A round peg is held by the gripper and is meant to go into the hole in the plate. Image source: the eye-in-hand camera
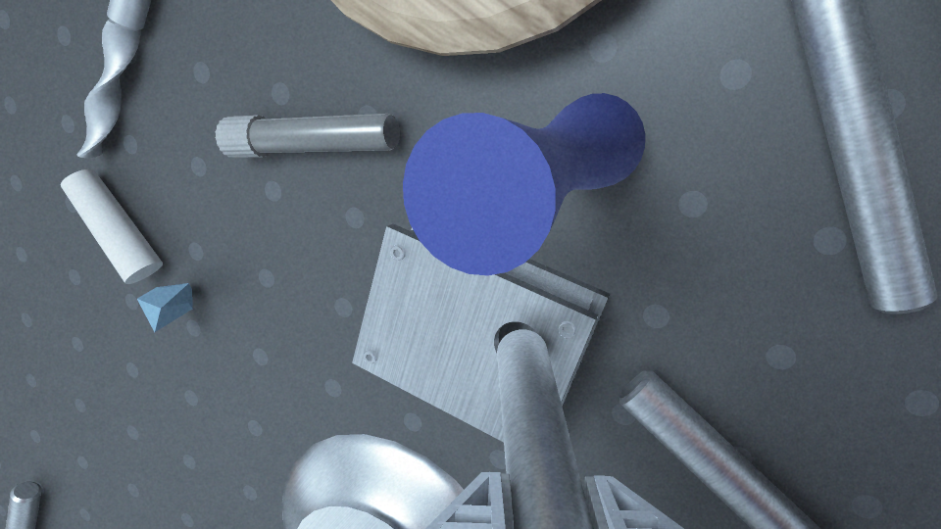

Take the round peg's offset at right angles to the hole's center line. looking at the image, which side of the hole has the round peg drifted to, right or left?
right

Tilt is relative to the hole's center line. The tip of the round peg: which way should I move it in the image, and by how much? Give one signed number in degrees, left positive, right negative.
-22°

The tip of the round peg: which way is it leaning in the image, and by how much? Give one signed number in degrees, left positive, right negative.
22°

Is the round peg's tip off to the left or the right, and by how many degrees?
The left, 22°

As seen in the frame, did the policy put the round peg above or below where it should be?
Above
